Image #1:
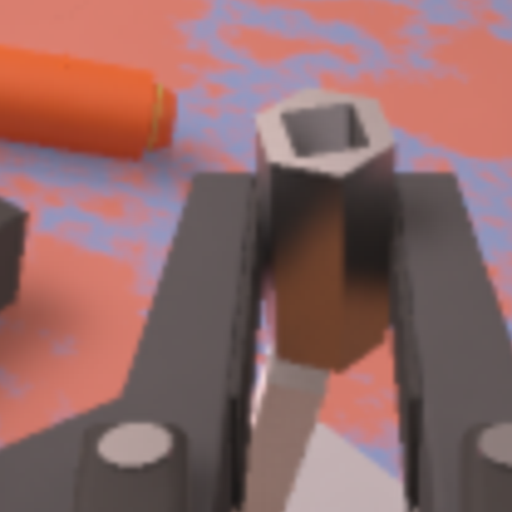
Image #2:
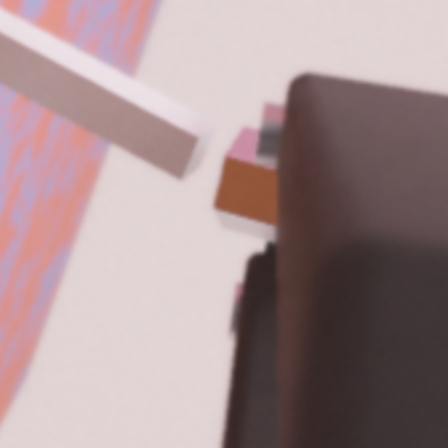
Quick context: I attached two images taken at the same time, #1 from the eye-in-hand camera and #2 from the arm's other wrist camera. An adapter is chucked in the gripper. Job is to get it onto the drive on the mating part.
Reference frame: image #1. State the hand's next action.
Swing the adapter's tail end 13 degrees right, pivoting on its leading end. Turn it 18 degrees clockwise, as seen from its tail end. Move the adapter 1.3 mm left and 1.9 mm toward the camera. Then slide it straight on.

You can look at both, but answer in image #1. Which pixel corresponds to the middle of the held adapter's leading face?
(324, 329)

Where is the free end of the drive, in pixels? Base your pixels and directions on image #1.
(299, 365)

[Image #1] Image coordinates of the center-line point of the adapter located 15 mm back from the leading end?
(324, 217)

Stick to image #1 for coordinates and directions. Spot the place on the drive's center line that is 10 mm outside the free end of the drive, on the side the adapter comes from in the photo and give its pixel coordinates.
(320, 300)

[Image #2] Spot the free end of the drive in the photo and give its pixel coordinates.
(199, 153)

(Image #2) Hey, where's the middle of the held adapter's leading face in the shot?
(230, 176)

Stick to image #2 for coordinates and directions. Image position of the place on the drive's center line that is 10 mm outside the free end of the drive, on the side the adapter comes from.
(272, 192)

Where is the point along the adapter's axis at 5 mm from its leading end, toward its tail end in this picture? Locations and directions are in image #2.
(269, 187)

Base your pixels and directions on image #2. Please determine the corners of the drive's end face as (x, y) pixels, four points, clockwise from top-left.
(199, 137), (218, 123), (200, 167), (180, 183)

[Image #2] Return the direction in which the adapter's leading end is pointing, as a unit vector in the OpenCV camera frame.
[-0.95, -0.27, 0.17]

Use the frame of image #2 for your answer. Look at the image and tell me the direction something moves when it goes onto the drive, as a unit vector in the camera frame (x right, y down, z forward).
[-0.88, -0.47, 0.10]

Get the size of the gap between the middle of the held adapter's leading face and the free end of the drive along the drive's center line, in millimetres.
4.3

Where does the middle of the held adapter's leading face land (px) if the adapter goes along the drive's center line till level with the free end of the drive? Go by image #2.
(200, 160)

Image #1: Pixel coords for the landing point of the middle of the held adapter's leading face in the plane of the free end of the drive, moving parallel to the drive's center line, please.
(315, 356)

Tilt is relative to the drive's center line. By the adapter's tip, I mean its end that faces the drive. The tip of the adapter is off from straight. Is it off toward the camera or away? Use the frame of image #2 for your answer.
away

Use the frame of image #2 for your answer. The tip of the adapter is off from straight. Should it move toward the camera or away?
toward
